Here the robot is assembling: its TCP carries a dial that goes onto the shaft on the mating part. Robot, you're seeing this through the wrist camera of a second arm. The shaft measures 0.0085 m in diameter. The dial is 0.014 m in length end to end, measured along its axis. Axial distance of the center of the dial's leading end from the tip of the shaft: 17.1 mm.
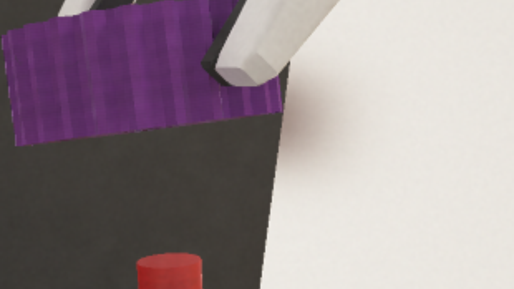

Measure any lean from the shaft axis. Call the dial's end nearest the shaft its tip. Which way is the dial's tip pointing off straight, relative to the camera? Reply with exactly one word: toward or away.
toward
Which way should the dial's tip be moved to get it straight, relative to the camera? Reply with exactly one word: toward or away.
away
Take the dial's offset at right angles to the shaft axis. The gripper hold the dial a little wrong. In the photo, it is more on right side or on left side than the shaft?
Left side
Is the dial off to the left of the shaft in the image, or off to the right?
It's off to the left.
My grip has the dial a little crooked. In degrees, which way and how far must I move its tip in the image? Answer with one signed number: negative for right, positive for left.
4°
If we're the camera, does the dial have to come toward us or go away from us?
toward us
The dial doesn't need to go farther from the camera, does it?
No, it doesn't.
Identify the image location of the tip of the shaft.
(168, 260)
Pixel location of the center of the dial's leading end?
(149, 129)
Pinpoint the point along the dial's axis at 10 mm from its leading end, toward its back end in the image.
(139, 53)
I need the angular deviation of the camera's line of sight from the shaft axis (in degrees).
77°
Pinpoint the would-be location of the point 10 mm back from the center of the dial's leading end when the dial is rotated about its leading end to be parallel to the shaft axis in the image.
(144, 52)
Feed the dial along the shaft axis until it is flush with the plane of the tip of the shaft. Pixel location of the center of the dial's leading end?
(157, 256)
